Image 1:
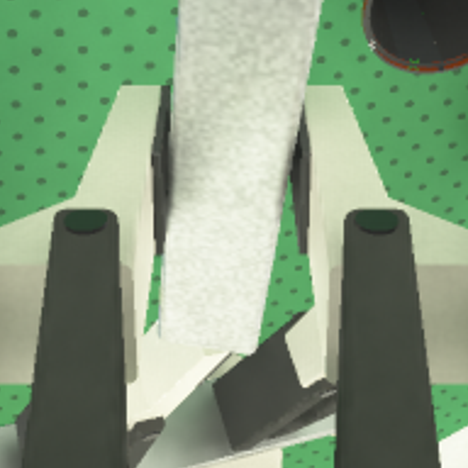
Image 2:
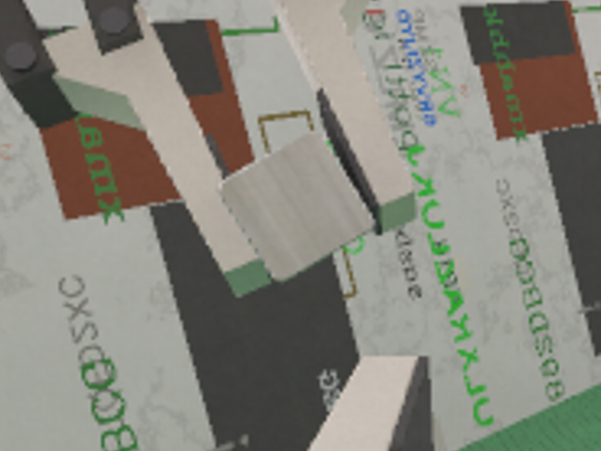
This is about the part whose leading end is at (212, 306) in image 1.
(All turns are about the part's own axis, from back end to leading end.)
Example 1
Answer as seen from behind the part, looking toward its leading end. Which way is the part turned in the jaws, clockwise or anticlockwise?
clockwise

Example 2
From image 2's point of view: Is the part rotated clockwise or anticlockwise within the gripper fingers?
anticlockwise
